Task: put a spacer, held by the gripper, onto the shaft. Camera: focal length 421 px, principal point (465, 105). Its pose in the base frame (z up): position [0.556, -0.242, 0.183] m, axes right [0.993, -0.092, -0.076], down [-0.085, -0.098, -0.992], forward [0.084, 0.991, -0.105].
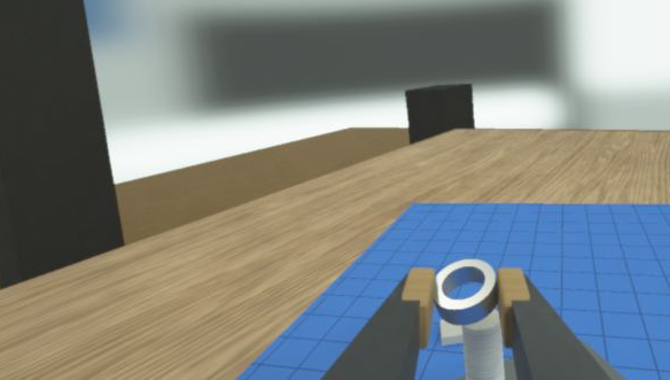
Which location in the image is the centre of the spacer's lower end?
(468, 299)
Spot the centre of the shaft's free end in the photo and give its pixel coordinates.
(480, 317)
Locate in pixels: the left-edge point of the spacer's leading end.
(437, 306)
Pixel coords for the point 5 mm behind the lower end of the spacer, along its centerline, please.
(464, 286)
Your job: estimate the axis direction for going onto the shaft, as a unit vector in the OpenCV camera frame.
[0.08, 0.99, 0.10]
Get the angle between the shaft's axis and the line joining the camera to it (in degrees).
57.2
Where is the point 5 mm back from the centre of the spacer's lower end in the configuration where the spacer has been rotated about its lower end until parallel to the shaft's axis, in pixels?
(467, 283)
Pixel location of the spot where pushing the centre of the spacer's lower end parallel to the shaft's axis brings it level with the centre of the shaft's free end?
(470, 333)
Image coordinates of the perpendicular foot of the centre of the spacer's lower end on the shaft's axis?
(478, 284)
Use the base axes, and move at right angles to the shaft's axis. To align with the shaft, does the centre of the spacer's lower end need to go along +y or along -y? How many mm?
8 mm +y
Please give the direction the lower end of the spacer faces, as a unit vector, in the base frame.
[0.18, 0.21, -0.96]
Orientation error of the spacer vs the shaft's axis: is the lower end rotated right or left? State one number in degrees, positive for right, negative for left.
+9.7
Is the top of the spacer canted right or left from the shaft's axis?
left
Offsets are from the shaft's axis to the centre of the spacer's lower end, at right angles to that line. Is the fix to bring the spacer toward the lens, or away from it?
Away from the lens, 8 mm.
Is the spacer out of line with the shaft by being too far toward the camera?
Yes
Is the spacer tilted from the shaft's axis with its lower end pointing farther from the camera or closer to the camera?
farther
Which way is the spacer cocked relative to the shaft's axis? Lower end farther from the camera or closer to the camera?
farther
